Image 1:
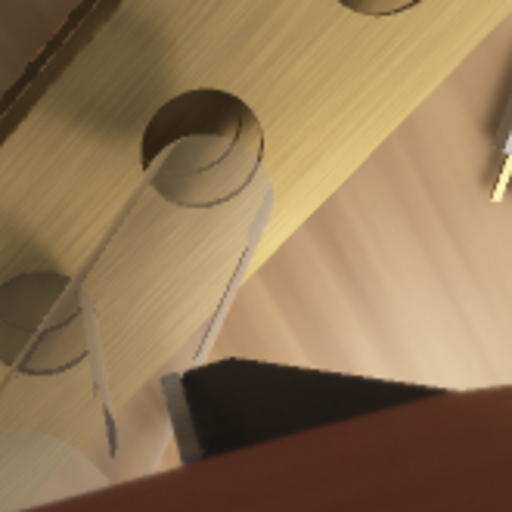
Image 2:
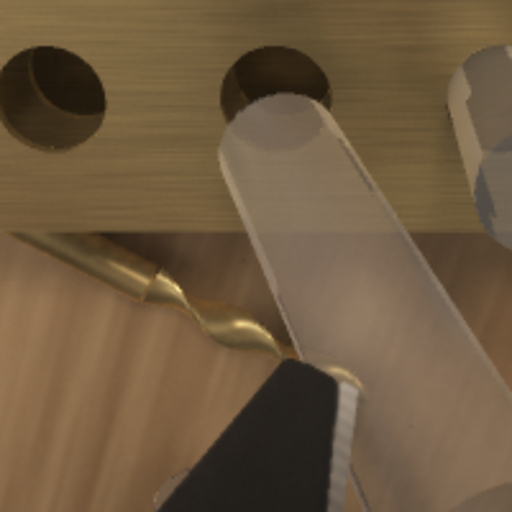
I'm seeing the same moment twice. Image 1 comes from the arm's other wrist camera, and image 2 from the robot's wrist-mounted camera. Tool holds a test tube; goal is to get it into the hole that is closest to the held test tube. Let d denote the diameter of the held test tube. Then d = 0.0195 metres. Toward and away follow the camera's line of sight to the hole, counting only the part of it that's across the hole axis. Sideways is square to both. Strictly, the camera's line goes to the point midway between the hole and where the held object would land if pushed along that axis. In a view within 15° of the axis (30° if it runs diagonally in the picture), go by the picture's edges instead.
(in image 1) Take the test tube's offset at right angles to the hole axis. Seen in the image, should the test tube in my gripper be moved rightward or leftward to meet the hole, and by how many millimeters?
Rightward, 2.2 mm

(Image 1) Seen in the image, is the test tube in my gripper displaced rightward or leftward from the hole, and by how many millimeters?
Leftward, 2.2 mm

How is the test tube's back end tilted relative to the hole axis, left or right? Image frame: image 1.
left
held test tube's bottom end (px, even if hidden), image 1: [209, 194]
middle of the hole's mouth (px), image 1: [201, 149]
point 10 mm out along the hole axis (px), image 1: [210, 166]
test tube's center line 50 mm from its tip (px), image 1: [114, 360]
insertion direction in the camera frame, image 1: [0.03, -0.43, 0.90]
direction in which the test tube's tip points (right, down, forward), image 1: [0.37, -0.52, 0.77]
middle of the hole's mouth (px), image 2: [275, 99]
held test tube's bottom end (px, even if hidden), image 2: [277, 145]
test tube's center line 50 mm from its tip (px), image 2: [386, 350]
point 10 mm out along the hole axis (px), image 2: [271, 117]
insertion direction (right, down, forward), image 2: [0.01, -0.28, 0.96]
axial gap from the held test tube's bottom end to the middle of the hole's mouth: 21.9 mm
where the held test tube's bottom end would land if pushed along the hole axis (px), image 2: [287, 104]
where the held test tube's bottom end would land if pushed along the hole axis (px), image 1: [189, 155]

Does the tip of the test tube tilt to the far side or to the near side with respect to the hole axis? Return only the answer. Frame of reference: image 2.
near side

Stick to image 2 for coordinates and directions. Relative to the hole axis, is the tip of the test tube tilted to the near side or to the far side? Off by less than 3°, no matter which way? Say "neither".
near side
